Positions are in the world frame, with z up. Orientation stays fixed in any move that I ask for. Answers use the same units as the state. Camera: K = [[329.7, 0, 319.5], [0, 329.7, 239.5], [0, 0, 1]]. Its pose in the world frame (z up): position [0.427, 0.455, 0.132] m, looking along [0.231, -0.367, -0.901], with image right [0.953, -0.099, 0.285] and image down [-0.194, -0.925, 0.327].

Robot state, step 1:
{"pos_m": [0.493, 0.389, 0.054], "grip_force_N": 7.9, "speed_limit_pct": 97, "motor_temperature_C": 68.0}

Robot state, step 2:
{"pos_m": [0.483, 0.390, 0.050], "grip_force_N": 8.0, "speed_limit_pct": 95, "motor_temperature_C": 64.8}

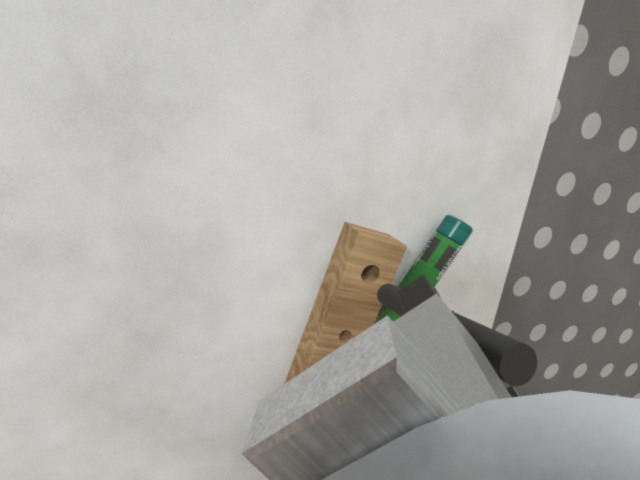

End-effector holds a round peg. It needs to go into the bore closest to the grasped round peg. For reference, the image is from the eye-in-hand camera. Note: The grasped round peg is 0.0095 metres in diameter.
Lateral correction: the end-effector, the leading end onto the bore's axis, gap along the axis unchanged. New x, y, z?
[0.486, 0.387, 0.050]
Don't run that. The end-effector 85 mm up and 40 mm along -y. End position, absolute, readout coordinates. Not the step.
[0.483, 0.350, 0.135]
